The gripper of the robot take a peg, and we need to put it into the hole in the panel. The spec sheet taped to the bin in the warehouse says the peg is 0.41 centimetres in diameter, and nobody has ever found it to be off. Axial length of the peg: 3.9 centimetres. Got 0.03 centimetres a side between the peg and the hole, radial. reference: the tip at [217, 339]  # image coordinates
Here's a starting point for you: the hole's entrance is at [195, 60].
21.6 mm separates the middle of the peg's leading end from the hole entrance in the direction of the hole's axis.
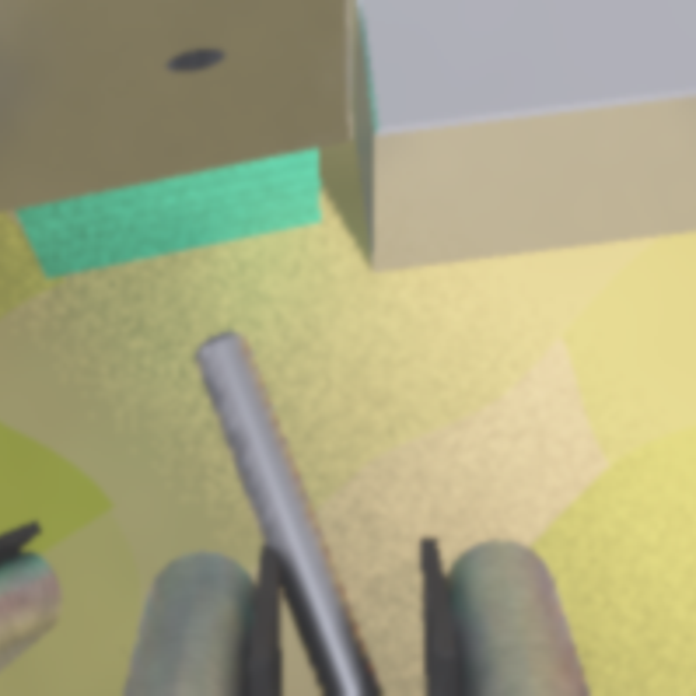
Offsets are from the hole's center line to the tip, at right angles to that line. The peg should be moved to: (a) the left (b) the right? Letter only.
b
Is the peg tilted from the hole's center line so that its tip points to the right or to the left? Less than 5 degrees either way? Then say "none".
left
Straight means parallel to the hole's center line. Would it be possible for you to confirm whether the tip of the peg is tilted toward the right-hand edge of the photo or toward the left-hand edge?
It is tilted toward the left-hand edge.
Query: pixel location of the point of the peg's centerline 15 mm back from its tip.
[292, 535]
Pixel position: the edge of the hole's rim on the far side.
[197, 70]
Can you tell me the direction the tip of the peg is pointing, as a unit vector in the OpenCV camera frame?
[-0.38, -0.82, 0.43]
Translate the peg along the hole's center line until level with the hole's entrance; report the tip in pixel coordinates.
[168, 65]
